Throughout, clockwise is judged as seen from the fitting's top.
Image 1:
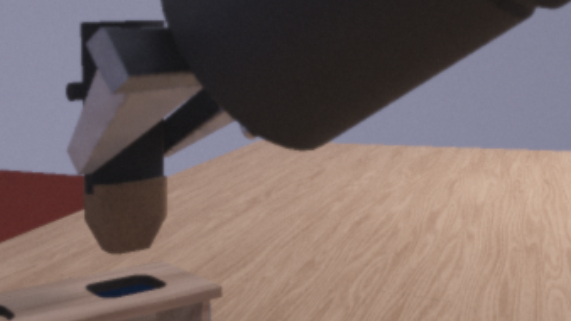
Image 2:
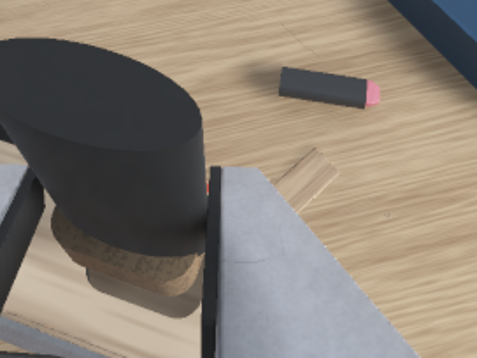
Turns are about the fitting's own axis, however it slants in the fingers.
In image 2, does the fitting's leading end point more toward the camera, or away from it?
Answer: away
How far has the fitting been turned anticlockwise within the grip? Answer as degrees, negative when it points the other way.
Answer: -17
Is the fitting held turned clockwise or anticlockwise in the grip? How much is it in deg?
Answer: 17° clockwise
